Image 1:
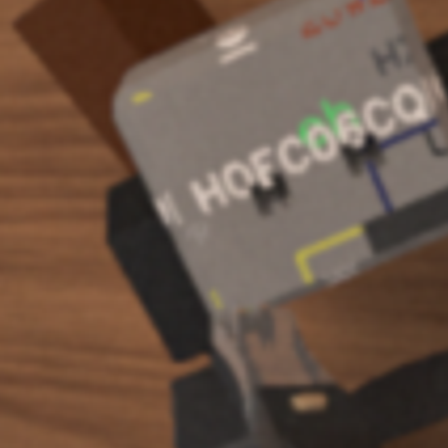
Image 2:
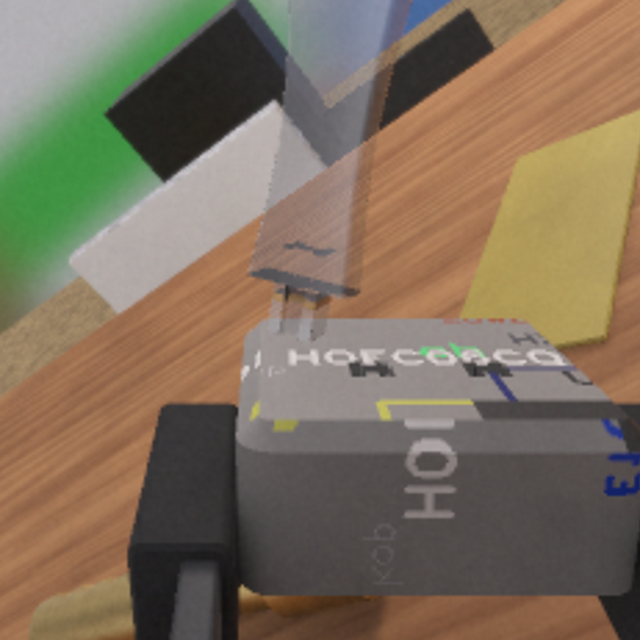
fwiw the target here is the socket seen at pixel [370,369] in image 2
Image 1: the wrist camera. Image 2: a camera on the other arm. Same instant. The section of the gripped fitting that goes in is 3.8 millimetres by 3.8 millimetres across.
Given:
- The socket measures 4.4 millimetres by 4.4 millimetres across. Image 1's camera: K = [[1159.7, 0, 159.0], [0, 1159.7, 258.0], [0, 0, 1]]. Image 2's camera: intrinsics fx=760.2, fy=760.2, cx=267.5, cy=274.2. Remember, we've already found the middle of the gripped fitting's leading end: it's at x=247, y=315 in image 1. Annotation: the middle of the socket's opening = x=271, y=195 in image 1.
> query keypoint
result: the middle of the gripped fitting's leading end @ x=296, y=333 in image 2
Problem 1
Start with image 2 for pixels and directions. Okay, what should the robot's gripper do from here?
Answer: Swing the gripped fitting's rear end 8 degrees left, pivoting on its tip. Turn it 25 degrees counterclockwise, as seen from its rear end. Move the gripped fitting 0.70 cm right and 1.10 cm away from the camera. Then guide it straight in.
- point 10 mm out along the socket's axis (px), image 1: x=276, y=219
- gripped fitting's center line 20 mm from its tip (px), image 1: x=279, y=376
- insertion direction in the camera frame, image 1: [0.04, -0.32, 0.95]
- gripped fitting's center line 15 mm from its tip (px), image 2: x=324, y=159
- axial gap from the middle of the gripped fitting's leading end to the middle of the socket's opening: 0.73 cm
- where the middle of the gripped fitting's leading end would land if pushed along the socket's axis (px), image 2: x=295, y=411
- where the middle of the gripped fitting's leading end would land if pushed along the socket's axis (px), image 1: x=245, y=294
